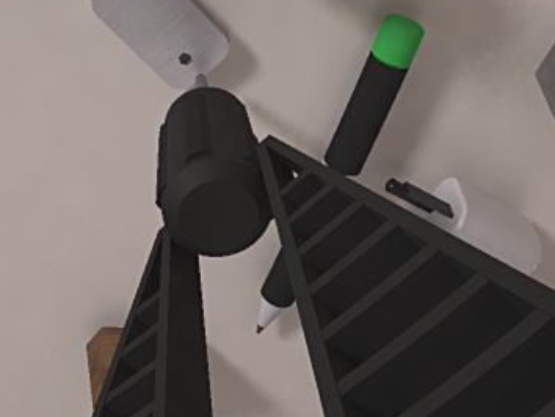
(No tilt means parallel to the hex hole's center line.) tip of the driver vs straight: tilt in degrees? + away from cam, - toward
+9°
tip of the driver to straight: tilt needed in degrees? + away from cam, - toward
-9°
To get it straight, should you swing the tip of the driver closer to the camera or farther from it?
closer
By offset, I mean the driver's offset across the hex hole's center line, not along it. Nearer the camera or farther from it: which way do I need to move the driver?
Nearer the camera.
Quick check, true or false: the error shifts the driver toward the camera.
False
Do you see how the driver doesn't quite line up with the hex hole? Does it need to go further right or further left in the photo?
It needs to go further left.
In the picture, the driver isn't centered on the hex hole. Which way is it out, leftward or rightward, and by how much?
Rightward, 5.7 mm
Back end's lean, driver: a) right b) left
a
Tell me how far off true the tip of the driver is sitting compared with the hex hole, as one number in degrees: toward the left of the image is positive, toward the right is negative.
5°
